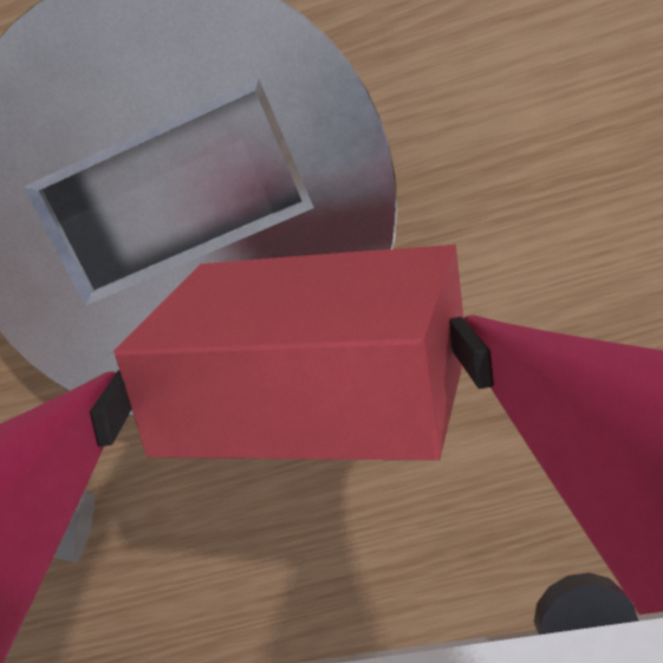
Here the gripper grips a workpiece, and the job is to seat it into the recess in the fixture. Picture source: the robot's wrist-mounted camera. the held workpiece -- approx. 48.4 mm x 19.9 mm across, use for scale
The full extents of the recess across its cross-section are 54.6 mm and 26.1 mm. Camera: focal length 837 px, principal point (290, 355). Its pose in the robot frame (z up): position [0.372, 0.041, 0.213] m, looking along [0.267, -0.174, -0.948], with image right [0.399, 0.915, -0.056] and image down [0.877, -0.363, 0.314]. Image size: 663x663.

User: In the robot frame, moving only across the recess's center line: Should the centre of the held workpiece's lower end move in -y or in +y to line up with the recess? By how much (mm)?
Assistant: -y, 28.4 mm

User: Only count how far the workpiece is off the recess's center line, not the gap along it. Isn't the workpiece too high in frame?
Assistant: No

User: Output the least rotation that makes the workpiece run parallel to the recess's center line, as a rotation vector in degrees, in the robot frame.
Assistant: [-17, -4, 0]

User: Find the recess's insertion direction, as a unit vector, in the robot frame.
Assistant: [0.00, 0.00, -1.00]

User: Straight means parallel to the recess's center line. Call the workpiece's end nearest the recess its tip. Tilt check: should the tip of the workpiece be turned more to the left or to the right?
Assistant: left

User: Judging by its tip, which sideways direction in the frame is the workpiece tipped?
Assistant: Right

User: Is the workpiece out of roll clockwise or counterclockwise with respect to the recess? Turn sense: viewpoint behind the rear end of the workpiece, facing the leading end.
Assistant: clockwise

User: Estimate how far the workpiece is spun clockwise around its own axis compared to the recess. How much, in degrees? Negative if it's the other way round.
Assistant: 14

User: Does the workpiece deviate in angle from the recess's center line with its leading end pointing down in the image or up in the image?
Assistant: up

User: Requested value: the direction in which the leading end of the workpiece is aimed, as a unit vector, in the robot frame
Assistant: [-0.07, 0.29, -0.96]

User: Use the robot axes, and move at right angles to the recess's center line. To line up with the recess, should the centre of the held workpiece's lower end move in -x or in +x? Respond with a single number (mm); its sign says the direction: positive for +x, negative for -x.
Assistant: -28.2

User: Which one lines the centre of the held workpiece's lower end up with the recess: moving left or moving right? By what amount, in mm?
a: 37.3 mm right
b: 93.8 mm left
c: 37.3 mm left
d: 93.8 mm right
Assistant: c
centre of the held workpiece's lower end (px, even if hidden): (331, 303)
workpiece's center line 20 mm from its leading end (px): (301, 353)
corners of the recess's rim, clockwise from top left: (35, 191), (254, 90), (302, 203), (88, 295)
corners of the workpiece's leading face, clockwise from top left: (204, 265), (453, 246), (463, 343), (226, 352)
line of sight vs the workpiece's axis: 29°
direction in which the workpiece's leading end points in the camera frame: [0.29, -0.47, 0.84]
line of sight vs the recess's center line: 14°
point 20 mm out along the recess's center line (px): (148, 210)
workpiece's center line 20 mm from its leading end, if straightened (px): (329, 334)
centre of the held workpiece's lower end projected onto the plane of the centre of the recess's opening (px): (332, 262)
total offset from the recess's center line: 40.0 mm
